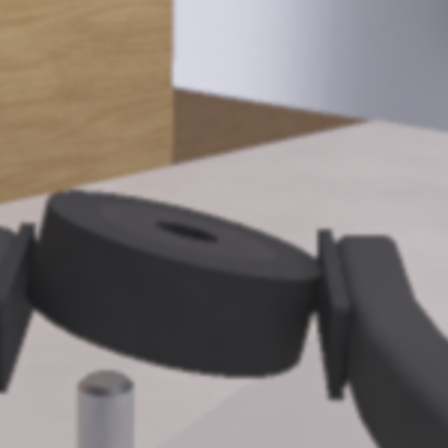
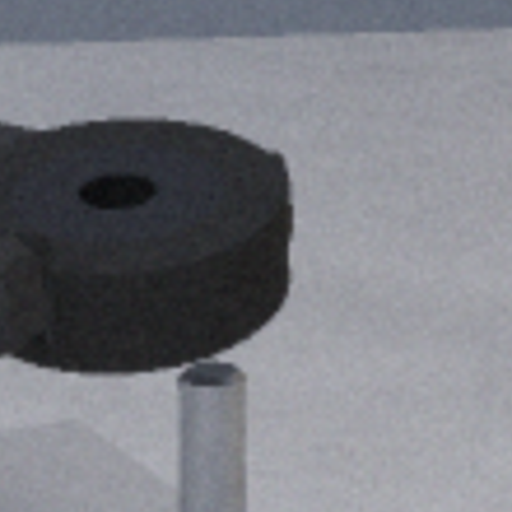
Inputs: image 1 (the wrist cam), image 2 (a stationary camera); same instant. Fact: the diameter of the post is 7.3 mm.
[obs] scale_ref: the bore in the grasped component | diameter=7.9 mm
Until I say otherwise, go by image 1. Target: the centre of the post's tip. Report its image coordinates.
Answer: [105, 378]
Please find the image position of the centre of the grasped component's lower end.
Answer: [162, 326]
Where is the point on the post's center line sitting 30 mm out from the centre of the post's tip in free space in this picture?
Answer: [107, 144]
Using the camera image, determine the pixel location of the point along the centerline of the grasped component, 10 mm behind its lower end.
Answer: [183, 246]
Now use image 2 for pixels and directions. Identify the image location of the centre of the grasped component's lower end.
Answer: [126, 292]
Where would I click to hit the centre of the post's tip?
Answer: [212, 369]
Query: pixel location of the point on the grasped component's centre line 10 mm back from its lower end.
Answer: [119, 207]
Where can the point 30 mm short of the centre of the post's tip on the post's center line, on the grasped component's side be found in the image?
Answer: [211, 91]
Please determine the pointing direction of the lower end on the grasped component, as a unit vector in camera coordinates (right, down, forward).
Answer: [0.02, 0.84, 0.54]
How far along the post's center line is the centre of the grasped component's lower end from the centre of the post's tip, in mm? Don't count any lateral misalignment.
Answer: 9.2 mm
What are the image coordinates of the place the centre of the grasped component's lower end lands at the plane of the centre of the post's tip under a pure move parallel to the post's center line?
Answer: [127, 376]
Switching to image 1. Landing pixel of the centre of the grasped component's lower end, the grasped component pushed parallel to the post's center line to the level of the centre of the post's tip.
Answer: [161, 398]
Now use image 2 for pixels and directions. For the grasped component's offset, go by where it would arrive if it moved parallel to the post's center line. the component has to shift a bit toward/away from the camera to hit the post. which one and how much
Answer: away, 2.5 mm
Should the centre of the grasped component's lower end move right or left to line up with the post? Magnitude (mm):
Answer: Right, 9.0 mm
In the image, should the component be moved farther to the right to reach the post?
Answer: Yes
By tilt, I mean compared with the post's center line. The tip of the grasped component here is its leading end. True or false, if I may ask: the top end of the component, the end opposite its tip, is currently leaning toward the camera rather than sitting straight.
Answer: True
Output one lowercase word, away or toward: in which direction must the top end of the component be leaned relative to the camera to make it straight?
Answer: away
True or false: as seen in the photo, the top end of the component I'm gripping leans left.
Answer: True
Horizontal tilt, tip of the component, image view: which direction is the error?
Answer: Right
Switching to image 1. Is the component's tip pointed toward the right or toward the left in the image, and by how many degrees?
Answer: Toward the left, 14°
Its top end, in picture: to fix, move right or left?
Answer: left
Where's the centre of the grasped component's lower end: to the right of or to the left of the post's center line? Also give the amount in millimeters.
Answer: Right, 6.9 mm
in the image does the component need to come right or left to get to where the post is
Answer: left
